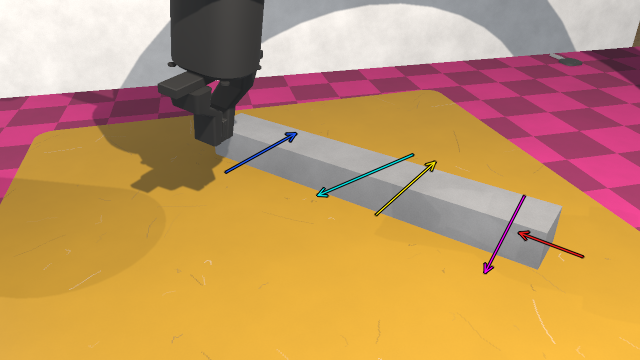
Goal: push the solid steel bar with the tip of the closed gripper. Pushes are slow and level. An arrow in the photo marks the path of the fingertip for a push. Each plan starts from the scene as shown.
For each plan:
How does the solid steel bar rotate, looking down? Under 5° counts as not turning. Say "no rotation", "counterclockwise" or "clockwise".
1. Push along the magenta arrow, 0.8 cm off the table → clockwise
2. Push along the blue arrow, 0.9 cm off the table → clockwise
